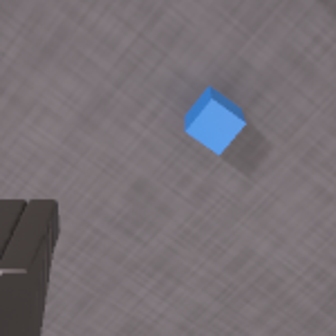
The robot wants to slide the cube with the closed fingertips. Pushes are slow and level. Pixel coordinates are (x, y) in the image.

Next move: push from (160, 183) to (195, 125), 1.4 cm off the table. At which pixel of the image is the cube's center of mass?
(214, 119)

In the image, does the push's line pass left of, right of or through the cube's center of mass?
Left of it

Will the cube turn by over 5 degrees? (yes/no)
yes
